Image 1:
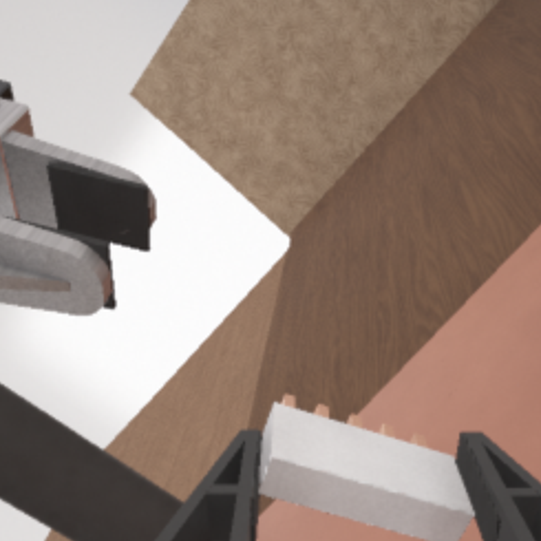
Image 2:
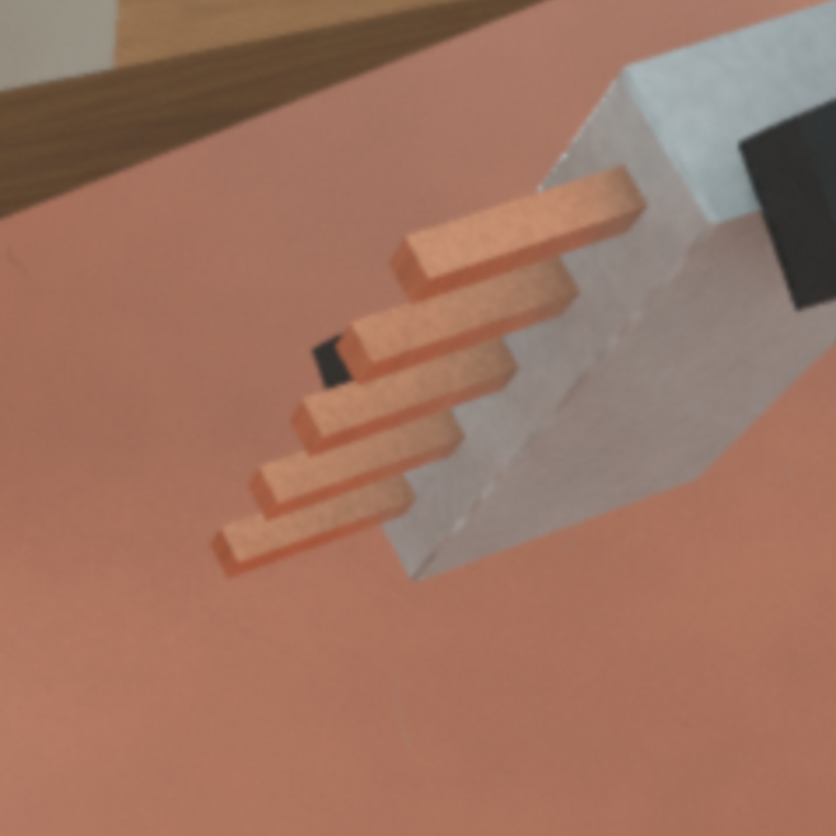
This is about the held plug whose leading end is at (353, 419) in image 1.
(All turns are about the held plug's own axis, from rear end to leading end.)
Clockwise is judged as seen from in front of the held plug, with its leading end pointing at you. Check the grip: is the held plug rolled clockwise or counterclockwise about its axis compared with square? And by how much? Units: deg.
Counterclockwise, 18°
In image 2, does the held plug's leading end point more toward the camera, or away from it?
Toward
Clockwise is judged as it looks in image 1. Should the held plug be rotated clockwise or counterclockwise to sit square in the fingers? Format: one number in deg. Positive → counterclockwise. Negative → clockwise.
18
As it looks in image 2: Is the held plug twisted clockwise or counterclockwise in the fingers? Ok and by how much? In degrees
Counterclockwise, 18°
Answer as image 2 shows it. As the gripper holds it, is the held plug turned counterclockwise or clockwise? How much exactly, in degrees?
Counterclockwise, 18°
